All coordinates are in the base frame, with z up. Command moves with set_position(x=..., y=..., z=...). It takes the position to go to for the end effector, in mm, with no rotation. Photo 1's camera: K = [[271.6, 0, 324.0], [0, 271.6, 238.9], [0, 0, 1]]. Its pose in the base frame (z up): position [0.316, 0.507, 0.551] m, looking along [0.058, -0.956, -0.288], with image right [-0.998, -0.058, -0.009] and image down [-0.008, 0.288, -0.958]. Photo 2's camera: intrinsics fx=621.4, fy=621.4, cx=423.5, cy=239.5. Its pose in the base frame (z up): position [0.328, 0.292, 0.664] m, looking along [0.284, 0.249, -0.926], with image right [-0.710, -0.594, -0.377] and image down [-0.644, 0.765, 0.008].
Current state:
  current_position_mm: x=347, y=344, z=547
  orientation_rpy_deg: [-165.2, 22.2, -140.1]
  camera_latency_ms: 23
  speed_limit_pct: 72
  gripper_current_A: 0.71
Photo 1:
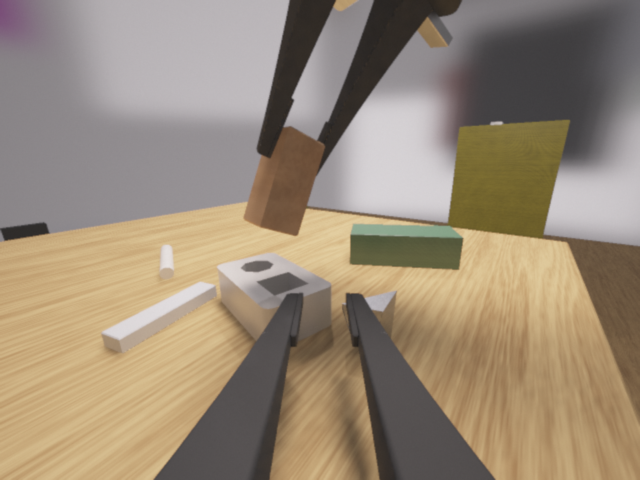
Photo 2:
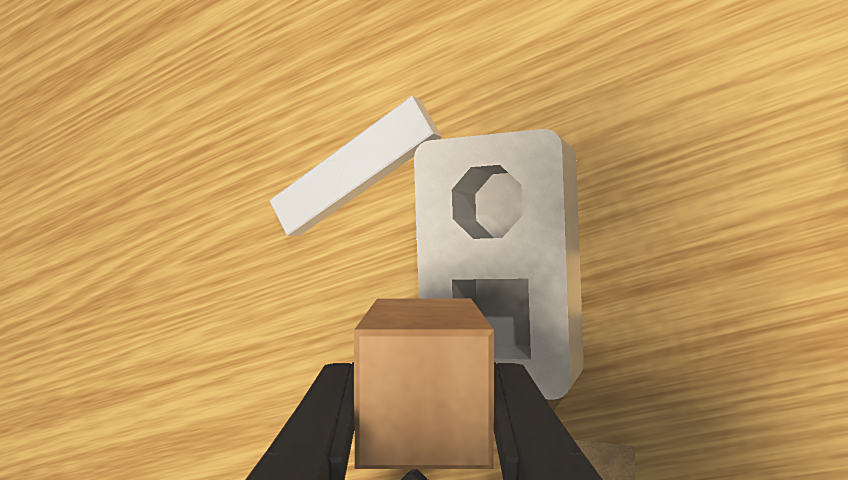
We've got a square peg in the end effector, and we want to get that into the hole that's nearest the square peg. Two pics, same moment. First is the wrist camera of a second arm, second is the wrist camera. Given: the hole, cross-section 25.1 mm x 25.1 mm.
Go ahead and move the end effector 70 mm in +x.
set_position(x=417, y=344, z=547)
